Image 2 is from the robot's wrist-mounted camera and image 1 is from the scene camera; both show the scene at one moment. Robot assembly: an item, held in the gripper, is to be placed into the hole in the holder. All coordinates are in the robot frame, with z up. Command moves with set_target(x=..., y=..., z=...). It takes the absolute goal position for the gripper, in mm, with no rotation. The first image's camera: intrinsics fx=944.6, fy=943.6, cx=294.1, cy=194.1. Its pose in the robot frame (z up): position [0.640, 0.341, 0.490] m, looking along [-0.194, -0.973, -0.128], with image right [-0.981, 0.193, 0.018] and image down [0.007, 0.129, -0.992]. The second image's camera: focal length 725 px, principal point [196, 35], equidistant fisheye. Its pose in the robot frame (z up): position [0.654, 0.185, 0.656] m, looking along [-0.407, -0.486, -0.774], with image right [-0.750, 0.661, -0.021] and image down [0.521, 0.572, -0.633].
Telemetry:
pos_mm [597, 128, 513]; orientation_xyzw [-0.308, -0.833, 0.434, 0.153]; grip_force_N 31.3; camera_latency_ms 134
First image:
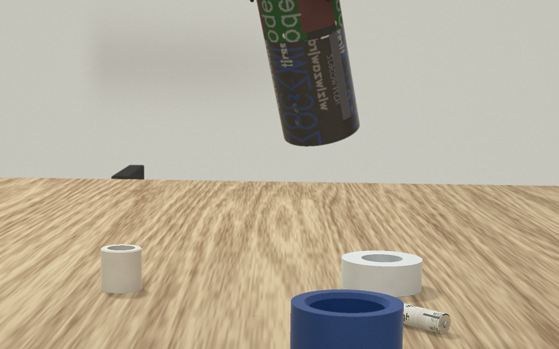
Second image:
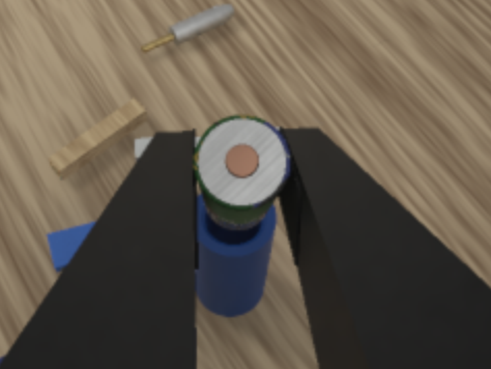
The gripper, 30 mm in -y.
set_target(x=597, y=98, z=513)
